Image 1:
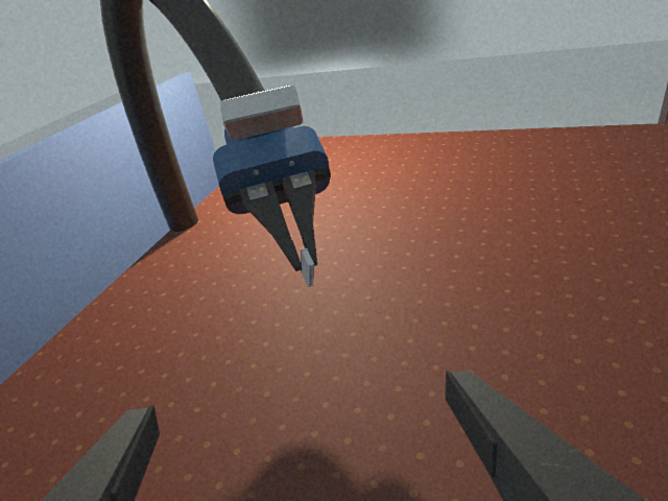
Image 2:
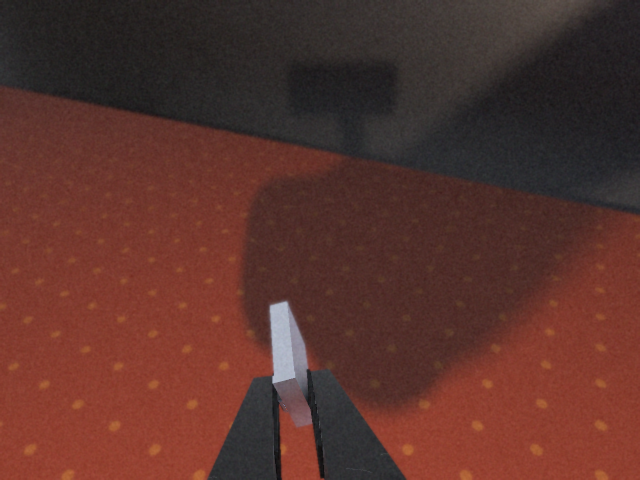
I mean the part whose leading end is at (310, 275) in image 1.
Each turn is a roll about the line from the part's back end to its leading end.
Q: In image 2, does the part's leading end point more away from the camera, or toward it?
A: Away
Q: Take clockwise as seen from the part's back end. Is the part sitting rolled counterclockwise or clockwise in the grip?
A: Counterclockwise
